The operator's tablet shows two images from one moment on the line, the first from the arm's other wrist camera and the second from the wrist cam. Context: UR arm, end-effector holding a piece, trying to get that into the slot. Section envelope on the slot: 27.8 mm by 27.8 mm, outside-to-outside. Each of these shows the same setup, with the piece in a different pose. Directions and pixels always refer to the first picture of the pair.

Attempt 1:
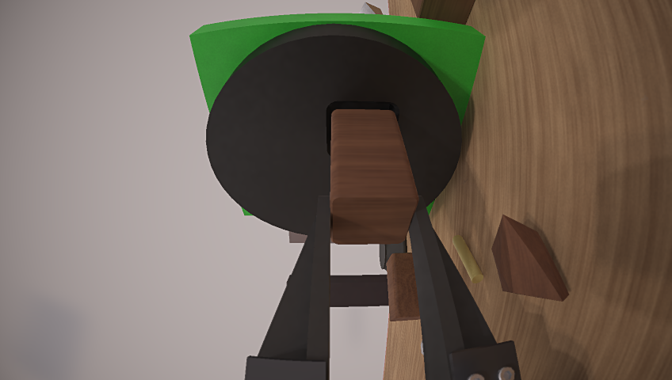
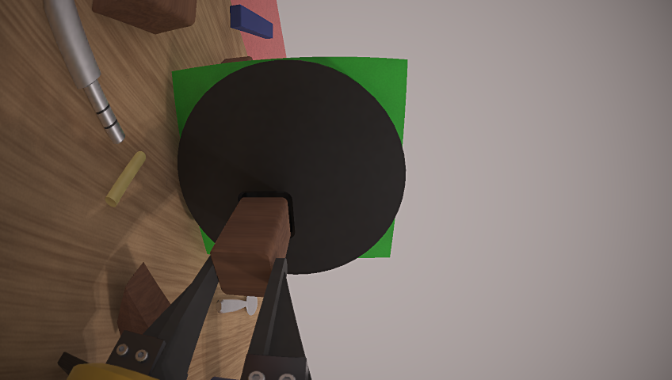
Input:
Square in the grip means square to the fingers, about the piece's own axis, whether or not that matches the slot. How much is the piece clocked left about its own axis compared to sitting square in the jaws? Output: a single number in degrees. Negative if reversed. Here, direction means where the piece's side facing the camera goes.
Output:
0.0
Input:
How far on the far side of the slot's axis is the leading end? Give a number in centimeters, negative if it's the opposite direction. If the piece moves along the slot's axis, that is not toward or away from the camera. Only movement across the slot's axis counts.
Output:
0.00
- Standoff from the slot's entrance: 0.20 cm

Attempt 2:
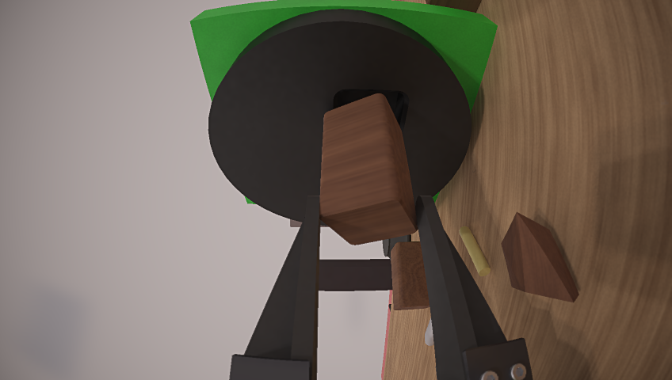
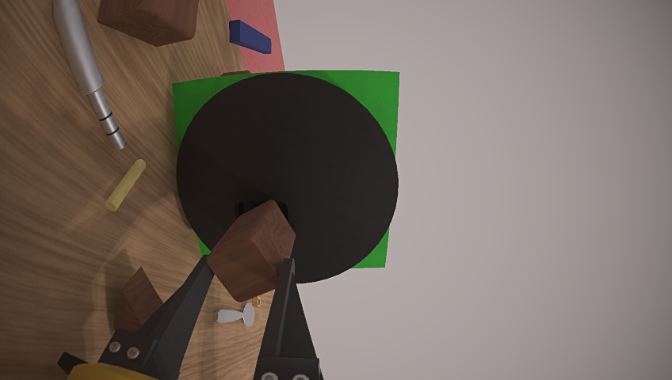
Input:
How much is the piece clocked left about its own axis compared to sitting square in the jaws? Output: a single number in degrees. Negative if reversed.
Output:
+27.5
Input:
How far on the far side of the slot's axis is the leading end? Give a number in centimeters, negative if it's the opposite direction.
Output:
-0.06
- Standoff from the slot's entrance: 0.23 cm
